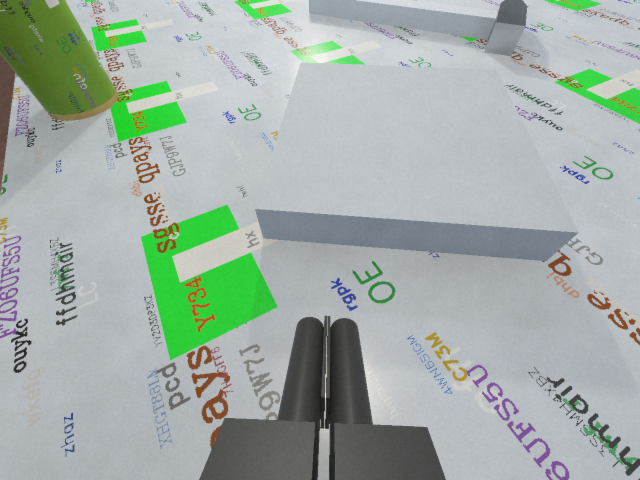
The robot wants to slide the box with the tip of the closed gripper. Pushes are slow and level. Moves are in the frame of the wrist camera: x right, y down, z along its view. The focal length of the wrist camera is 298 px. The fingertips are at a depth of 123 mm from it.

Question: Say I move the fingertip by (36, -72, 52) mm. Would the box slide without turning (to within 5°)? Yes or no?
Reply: Yes
